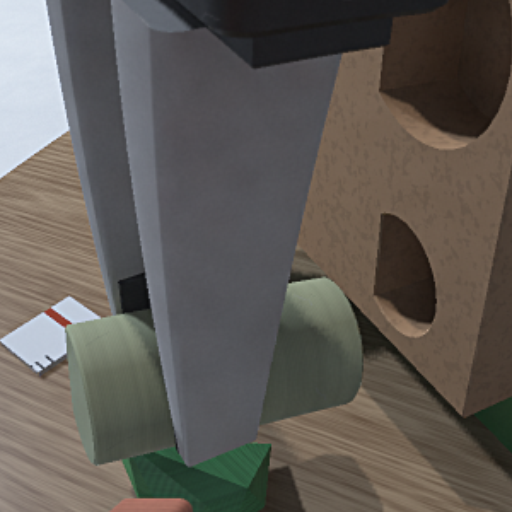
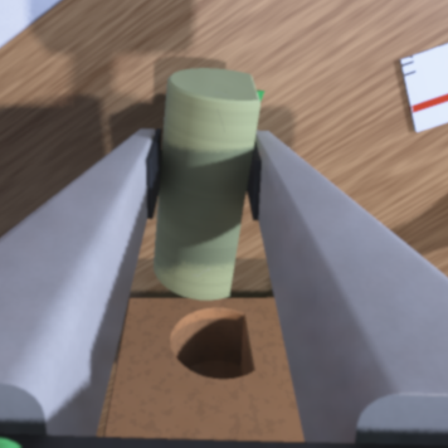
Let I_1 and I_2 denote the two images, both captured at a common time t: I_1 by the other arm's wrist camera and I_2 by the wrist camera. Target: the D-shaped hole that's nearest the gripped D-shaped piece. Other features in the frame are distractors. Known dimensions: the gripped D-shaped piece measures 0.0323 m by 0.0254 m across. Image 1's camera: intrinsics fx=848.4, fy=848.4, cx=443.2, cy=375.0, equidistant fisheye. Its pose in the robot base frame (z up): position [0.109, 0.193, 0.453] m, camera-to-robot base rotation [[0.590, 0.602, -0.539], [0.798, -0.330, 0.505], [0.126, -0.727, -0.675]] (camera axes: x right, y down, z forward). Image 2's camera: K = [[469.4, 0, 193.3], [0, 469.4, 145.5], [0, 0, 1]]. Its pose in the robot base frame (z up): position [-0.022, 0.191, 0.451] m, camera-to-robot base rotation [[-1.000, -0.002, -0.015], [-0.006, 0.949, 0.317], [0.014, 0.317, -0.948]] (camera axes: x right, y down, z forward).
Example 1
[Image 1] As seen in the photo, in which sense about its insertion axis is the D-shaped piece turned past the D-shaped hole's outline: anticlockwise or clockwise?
clockwise
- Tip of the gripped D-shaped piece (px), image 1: (334, 340)
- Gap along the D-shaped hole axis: 23 mm
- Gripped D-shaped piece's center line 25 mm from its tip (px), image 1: (241, 360)
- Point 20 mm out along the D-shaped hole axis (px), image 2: (221, 289)
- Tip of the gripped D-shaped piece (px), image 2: (200, 268)
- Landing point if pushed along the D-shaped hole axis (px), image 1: (409, 313)
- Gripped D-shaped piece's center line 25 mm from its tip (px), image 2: (208, 205)
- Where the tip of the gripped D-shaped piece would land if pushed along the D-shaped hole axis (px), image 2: (199, 324)
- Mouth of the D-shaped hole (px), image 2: (220, 339)
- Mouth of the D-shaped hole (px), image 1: (397, 275)
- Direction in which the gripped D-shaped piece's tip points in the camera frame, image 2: [-0.10, 0.91, 0.40]
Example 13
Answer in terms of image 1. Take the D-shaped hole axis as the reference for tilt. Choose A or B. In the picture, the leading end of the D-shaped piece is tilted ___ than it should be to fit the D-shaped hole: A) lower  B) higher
A
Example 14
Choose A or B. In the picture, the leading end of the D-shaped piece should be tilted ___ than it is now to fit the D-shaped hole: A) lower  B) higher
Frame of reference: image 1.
B
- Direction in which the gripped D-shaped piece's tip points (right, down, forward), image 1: [0.83, -0.20, 0.52]
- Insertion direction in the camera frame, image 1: [0.80, -0.33, 0.50]
